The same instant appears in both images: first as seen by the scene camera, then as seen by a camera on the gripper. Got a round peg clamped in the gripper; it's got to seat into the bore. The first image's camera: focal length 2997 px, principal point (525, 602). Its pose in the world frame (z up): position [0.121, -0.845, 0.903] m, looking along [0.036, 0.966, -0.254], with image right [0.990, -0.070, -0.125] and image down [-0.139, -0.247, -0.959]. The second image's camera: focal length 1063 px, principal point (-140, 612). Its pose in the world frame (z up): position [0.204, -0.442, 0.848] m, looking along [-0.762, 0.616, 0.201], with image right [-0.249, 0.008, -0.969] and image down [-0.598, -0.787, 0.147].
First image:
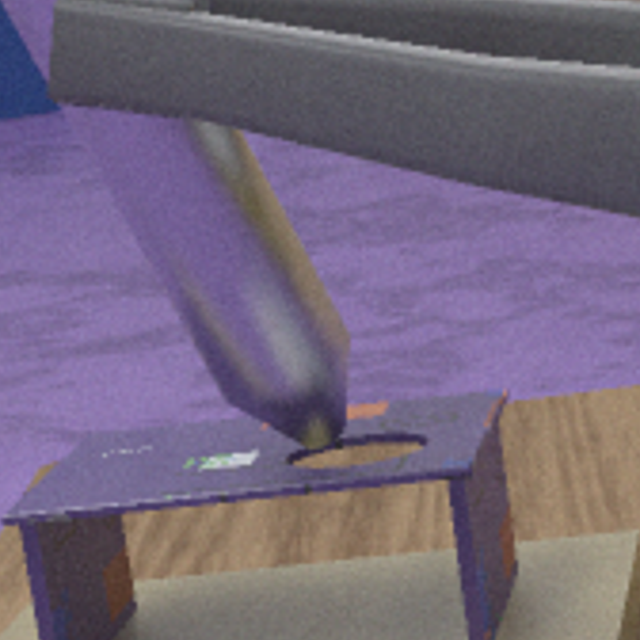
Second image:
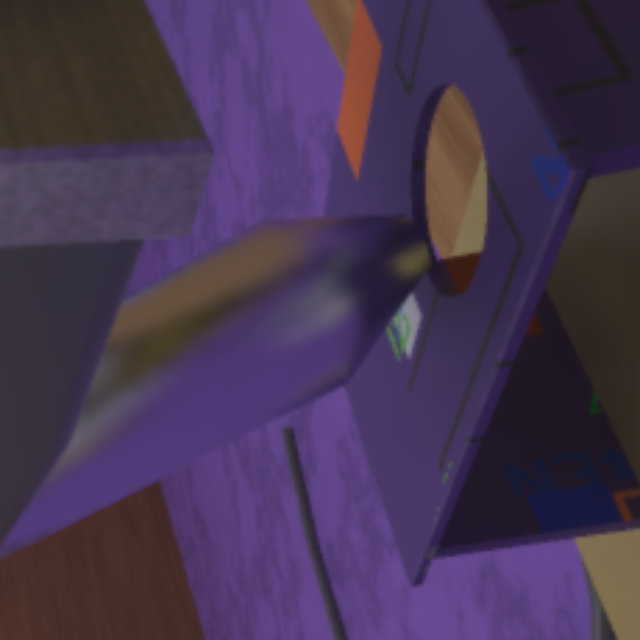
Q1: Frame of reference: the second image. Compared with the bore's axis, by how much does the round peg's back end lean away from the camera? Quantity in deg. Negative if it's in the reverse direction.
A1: 7
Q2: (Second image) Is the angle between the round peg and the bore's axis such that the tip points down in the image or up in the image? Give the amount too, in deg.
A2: 20° up
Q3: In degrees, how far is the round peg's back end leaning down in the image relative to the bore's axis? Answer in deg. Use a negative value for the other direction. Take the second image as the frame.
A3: 20
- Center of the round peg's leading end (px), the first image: (326, 438)
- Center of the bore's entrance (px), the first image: (357, 450)
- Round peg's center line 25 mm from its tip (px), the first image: (261, 318)
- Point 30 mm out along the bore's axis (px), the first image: (333, 285)
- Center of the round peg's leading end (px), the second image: (417, 240)
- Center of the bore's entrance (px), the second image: (445, 194)
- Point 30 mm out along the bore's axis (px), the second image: (201, 245)
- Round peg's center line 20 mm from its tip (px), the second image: (268, 321)
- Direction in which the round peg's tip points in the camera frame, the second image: [0.82, -0.42, -0.37]
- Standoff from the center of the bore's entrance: 3 mm
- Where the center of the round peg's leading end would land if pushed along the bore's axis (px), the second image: (443, 235)
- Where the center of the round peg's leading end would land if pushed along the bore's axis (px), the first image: (329, 455)
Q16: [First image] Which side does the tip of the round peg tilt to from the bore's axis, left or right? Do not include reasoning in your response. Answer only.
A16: Right
